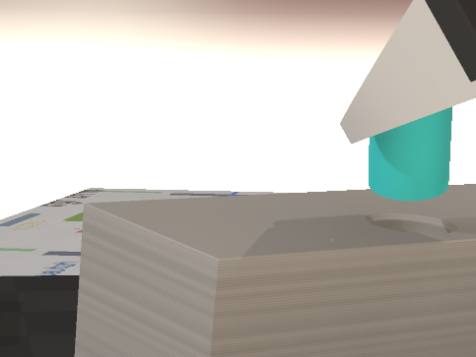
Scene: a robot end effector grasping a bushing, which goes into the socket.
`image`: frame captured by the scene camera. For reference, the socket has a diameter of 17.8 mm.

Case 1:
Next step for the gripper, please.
Tilt the bushing's tail end 4° right and 15° to the far side, pivoting on its leading end. Move the bushing 2 mm right and 1 mm to the far side. Then push it straight in.
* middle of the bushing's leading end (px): (408, 183)
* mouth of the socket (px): (411, 223)
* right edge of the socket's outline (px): (451, 227)
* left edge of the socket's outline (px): (371, 218)
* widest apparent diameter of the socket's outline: 81 px
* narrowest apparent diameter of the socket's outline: 16 px
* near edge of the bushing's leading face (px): (407, 200)
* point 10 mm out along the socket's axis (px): (416, 178)
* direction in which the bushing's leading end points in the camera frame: [0.00, 0.86, 0.51]
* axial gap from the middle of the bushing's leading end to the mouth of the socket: 9 mm
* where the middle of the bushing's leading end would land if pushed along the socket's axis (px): (403, 223)
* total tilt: 16°
